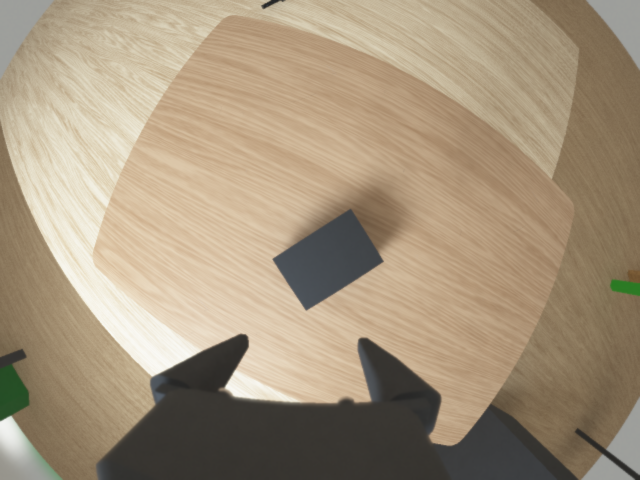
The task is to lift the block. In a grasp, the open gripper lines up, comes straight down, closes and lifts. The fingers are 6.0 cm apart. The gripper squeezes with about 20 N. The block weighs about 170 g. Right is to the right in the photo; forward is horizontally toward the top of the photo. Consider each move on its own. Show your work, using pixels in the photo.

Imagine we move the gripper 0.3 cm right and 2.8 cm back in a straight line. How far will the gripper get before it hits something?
Path of the gripper's tip: (302, 344) to (308, 387)
Height above the table: 13.1 cm to 13.1 cm
Nothing is in the way.
Answer: All the way

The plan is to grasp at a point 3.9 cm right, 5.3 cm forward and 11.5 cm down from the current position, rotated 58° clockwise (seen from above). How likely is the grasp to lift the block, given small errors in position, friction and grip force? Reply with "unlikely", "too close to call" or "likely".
Open fingertips: (335, 216) and (367, 269)
Their height above the table: 1.5 cm
Way in: clear.
The fingers overlap it by 2.7 cm from their tips.
Width at the pads: 5.4 cm
Once gripped, the pads press on it head-on.
Weight: about 170 g
Center of mass: (327, 258), 2.7 cm horizontally from the middle of where it's gripped
The pads can hold that.
Answer: likely
